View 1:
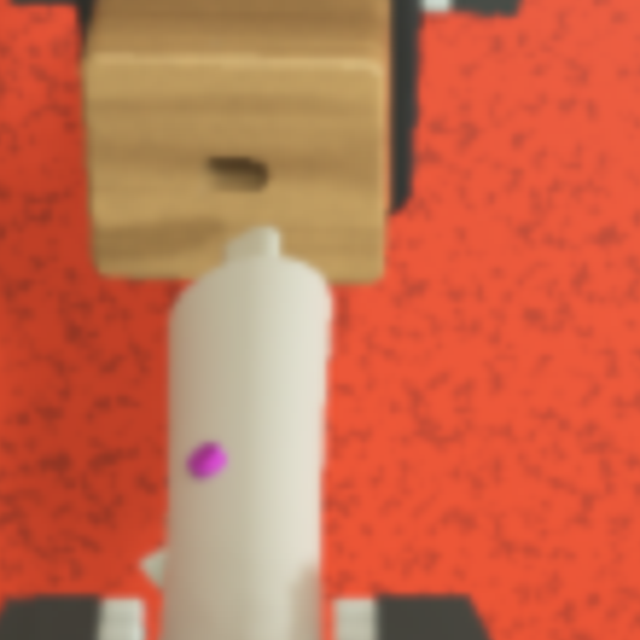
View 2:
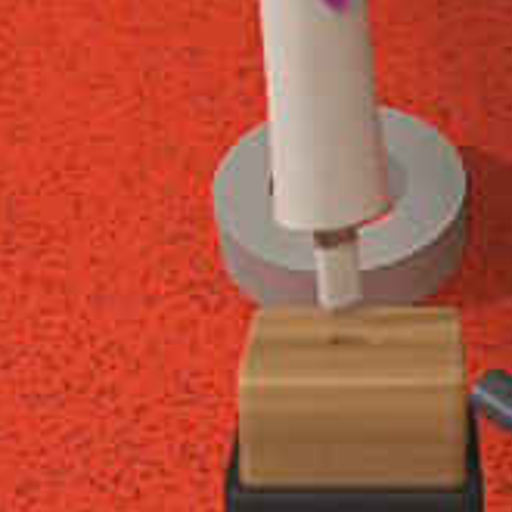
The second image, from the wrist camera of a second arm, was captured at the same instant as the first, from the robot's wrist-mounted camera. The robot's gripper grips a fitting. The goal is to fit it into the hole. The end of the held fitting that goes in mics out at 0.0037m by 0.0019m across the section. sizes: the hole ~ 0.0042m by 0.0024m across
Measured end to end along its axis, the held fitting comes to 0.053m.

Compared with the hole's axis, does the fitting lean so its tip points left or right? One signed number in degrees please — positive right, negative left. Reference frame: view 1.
-3.3
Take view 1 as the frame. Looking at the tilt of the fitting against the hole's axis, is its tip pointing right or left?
Left
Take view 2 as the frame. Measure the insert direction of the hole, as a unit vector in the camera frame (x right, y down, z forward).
[0.00, 0.93, 0.37]
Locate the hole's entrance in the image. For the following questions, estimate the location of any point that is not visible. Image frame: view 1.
x=233, y=175
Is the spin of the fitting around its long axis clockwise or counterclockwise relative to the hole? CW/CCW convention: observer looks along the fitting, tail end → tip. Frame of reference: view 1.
Counterclockwise
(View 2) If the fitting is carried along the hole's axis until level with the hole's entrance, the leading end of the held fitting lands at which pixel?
x=342, y=323
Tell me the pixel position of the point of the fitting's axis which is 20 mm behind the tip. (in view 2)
x=319, y=63
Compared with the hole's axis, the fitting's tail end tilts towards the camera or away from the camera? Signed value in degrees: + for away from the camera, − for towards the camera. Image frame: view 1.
-4.6
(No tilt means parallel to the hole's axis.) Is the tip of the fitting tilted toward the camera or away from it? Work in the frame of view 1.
away
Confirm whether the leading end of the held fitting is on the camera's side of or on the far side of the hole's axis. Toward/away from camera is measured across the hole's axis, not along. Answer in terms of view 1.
Far side
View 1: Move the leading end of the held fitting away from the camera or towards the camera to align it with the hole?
Towards
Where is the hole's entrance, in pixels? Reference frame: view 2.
x=354, y=340
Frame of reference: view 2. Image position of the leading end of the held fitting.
x=341, y=300
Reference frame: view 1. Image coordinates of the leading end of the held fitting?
x=251, y=245
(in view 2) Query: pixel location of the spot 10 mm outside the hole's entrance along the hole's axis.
x=353, y=221
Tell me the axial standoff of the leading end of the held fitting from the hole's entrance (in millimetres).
2.1 mm
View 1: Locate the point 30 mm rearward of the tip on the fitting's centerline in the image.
x=242, y=558
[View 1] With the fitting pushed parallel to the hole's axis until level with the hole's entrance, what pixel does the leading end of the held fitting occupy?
x=253, y=225
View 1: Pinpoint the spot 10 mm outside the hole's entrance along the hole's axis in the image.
x=218, y=274
